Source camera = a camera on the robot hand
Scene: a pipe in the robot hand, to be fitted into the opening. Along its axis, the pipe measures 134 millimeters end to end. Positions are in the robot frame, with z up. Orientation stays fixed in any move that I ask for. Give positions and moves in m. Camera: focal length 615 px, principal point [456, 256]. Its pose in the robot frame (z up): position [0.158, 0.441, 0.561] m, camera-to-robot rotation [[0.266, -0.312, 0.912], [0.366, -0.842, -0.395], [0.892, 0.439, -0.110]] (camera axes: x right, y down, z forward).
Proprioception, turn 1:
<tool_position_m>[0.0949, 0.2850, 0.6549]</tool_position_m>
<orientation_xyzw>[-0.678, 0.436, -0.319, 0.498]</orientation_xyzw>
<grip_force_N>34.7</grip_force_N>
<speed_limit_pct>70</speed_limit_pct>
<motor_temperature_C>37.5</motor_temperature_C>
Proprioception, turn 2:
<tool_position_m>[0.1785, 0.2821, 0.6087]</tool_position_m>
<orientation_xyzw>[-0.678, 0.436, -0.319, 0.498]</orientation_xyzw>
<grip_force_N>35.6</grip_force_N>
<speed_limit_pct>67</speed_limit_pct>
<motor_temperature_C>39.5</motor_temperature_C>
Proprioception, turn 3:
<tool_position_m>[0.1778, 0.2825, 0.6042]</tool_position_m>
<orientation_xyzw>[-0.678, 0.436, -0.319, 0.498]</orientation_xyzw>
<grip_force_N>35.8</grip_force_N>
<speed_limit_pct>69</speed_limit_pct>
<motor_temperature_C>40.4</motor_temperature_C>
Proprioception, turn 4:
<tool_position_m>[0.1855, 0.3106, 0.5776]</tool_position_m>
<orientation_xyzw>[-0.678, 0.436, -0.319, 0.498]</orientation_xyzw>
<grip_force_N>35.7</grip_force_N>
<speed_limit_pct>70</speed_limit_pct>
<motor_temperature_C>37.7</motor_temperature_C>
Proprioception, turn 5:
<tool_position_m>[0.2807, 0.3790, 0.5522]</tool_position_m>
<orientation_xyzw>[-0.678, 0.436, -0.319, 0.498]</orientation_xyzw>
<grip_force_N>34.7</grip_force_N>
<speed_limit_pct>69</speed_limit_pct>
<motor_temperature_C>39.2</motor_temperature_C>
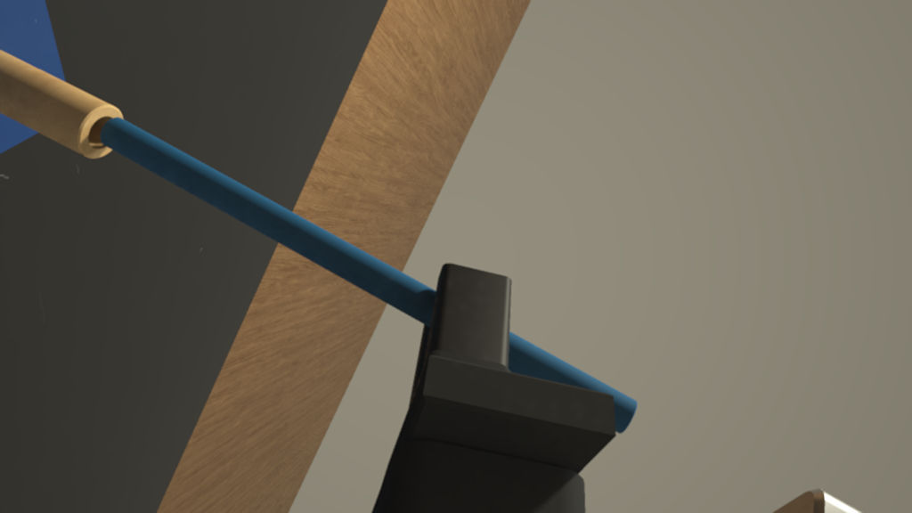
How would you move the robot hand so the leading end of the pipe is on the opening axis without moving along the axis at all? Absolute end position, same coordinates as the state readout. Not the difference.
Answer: [0.2792, 0.3783, 0.5522]
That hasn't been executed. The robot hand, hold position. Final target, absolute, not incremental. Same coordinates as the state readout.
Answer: [0.2807, 0.3790, 0.5522]
